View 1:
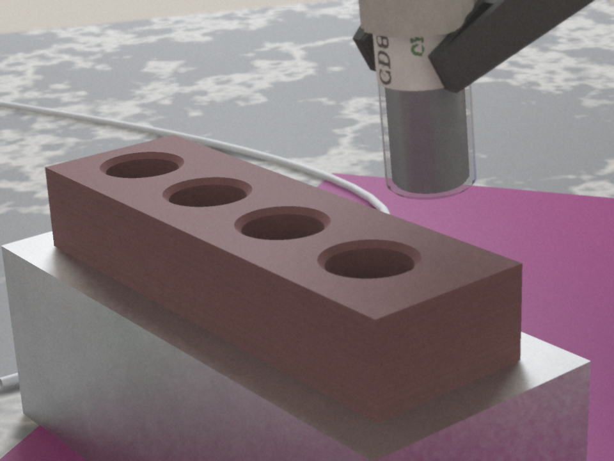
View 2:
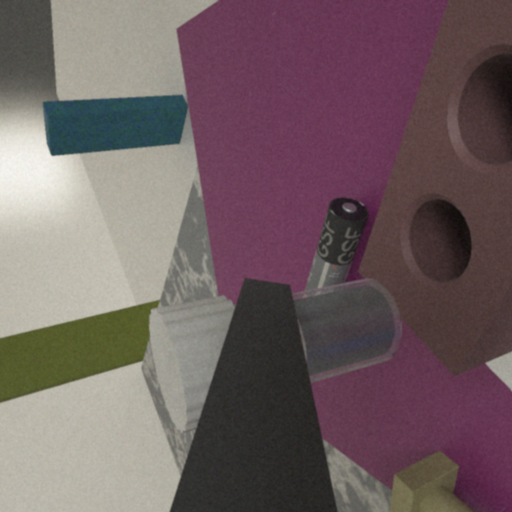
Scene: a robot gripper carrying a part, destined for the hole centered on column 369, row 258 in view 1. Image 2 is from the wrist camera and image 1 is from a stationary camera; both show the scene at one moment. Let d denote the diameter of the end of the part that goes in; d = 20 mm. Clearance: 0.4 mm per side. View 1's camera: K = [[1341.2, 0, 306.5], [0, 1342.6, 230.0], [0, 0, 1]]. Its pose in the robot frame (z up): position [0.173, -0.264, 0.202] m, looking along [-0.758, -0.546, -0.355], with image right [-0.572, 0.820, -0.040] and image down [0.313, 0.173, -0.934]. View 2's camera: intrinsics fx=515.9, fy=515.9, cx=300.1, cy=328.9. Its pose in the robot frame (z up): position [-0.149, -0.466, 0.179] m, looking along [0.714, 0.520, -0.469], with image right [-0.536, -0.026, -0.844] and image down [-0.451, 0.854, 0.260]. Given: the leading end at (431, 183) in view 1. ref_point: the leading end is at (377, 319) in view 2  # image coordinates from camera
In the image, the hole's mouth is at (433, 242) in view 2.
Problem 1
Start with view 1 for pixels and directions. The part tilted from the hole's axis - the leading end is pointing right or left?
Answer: right
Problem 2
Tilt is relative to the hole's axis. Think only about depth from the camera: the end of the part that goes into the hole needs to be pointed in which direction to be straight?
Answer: Toward the camera
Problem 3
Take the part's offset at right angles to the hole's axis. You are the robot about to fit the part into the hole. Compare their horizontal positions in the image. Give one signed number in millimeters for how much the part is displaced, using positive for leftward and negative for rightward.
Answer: -14.2 mm
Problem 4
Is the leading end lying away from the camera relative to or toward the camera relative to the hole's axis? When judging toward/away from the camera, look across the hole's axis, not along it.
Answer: toward
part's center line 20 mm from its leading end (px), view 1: (425, 97)
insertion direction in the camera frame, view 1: [0.04, 0.93, 0.36]
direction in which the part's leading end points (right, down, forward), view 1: [0.10, 0.91, 0.40]
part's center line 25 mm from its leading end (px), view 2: (283, 342)
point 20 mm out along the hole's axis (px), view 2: (370, 258)
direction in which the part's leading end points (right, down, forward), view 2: [0.88, -0.21, 0.43]
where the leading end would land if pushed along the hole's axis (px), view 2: (435, 300)
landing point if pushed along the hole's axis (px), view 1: (431, 264)
